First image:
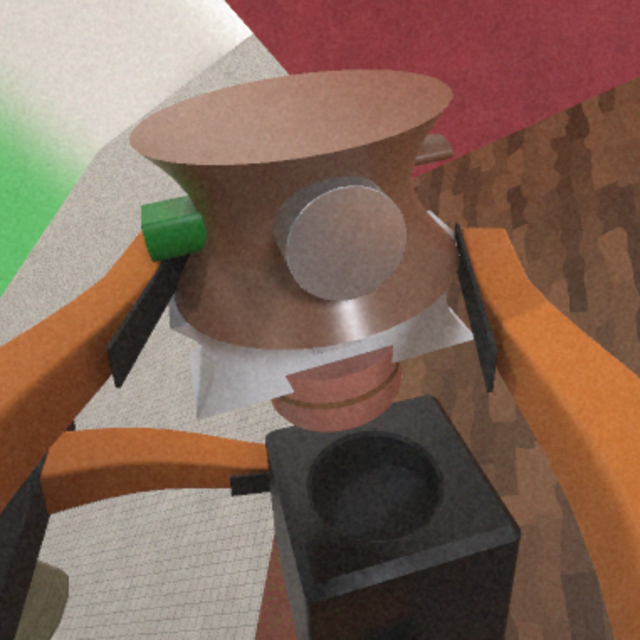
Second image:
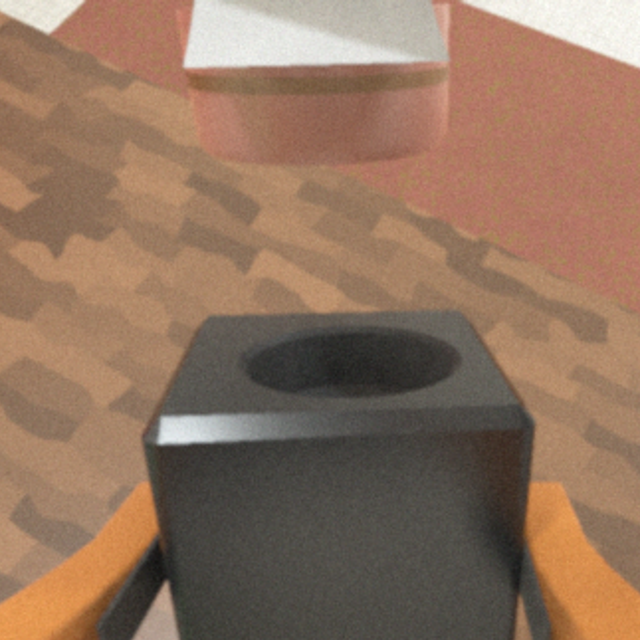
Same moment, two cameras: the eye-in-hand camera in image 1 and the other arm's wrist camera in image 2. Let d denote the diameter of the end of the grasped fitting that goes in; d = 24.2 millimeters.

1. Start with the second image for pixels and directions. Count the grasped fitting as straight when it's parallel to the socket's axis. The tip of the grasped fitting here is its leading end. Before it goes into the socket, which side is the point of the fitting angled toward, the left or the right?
It's angled toward the right.
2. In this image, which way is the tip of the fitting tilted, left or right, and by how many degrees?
Right, 2 degrees
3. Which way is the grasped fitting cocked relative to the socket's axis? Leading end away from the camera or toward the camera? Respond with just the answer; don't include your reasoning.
Away
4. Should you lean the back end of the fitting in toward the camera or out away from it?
away
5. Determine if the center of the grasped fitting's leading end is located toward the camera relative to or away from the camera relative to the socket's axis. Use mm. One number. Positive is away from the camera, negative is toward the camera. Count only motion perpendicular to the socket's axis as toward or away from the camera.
-6.9
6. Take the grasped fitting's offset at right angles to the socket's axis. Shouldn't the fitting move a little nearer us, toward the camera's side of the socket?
No
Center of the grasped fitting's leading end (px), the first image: (335, 385)
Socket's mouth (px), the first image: (375, 481)
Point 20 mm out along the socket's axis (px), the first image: (375, 403)
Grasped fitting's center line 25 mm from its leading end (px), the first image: (316, 265)
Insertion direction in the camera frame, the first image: [0.02, 0.89, 0.45]
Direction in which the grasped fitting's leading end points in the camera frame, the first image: [0.12, 0.89, 0.44]
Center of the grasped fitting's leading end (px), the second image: (324, 143)
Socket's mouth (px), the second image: (351, 357)
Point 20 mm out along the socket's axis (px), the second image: (345, 183)
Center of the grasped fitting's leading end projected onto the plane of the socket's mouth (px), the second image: (335, 377)
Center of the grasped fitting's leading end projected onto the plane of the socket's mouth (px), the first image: (339, 481)
